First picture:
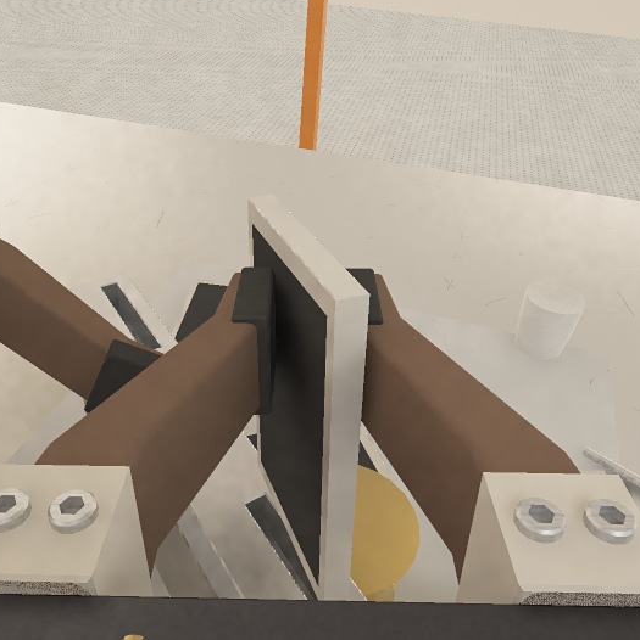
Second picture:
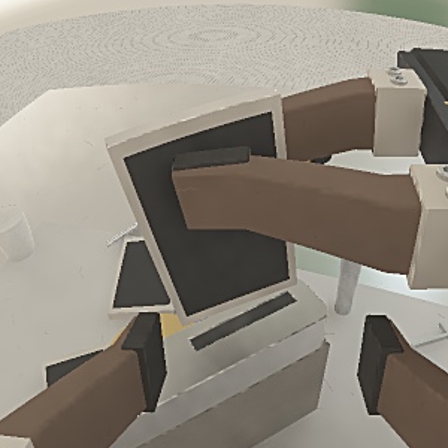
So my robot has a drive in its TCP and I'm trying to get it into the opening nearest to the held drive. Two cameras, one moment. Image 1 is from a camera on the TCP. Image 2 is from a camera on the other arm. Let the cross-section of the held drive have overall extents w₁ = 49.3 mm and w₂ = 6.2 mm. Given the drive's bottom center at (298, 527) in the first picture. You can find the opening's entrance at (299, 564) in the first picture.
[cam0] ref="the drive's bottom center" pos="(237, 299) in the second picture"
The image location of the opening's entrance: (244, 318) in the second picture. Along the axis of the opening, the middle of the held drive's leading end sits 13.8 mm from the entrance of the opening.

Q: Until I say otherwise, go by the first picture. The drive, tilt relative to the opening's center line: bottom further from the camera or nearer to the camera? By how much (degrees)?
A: 5 degrees nearer
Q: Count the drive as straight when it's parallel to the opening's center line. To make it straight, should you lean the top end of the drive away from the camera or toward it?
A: toward
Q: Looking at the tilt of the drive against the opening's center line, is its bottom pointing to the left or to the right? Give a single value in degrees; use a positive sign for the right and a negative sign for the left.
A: 4
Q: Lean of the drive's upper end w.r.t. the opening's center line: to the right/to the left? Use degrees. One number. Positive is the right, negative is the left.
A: -4
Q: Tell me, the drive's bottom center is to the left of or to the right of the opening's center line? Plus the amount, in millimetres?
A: 1.4 mm left
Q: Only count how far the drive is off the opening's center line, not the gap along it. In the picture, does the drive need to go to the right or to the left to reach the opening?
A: It needs to go to the right.
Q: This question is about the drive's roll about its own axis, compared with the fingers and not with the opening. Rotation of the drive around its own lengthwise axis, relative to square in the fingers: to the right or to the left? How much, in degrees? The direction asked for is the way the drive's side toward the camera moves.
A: 22 degrees right
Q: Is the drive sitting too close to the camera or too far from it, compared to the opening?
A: Too far
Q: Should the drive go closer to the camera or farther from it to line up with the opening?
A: Closer
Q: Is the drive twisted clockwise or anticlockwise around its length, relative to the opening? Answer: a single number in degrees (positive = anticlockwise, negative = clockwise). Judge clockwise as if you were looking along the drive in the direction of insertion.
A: -12
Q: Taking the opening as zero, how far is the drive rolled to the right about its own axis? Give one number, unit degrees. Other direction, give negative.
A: -12
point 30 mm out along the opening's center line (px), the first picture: (307, 495)
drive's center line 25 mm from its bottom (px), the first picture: (298, 458)
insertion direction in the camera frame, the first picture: [-0.06, 0.80, 0.59]
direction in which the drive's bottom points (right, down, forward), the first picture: [0.00, 0.86, 0.51]
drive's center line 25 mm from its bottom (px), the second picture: (227, 257)
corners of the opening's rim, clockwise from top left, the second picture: (189, 338), (287, 290), (296, 300), (196, 350)
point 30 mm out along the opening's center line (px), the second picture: (241, 268)
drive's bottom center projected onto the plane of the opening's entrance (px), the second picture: (239, 321)
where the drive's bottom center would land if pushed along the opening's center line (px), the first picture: (295, 557)
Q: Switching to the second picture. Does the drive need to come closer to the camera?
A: No.
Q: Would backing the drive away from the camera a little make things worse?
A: No
